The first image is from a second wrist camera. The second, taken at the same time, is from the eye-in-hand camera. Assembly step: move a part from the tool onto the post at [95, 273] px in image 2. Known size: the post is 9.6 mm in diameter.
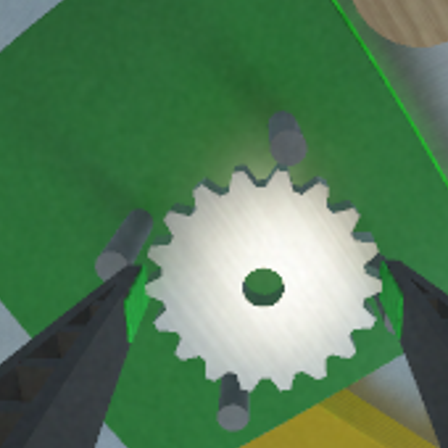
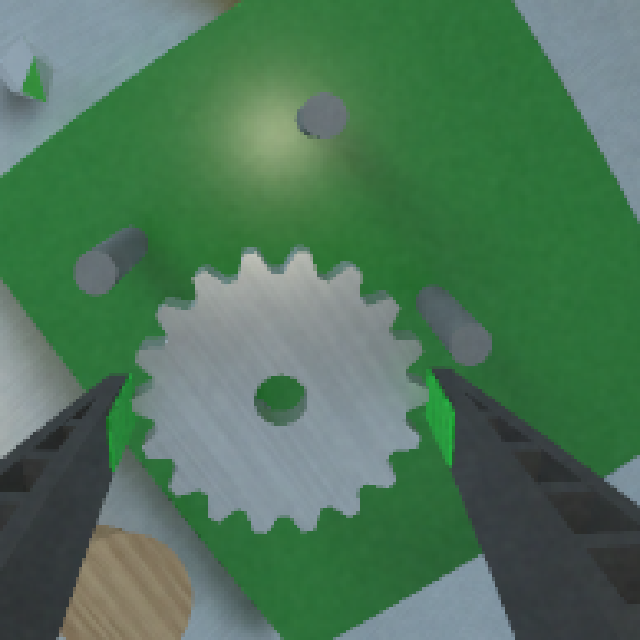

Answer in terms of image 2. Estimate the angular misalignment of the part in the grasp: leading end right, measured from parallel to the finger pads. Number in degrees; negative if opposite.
-1.6
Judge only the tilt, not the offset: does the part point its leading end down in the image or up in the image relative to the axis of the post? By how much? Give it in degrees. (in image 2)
0.0°
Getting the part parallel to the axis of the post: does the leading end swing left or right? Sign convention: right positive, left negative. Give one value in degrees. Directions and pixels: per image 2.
1.6
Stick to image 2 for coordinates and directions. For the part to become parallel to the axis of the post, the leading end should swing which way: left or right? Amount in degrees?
1.6° right
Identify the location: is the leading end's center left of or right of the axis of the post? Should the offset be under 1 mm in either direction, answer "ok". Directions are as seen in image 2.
Right
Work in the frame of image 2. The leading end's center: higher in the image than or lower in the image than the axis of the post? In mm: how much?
20.3 mm lower
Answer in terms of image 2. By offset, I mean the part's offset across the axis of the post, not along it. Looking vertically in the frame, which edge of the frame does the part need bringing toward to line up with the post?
The top edge
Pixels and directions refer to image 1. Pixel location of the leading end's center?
(264, 275)
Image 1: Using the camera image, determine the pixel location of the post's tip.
(400, 319)
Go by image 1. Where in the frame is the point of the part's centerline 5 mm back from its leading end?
(263, 283)
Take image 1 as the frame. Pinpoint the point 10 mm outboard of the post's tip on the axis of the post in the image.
(407, 334)
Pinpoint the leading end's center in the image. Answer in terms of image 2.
(279, 387)
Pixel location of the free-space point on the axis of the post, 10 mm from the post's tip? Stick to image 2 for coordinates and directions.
(85, 281)
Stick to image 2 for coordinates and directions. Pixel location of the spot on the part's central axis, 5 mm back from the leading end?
(280, 395)
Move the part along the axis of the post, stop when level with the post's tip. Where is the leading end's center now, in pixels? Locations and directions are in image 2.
(279, 362)
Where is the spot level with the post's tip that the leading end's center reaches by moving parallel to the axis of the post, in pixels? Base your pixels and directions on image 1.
(263, 252)
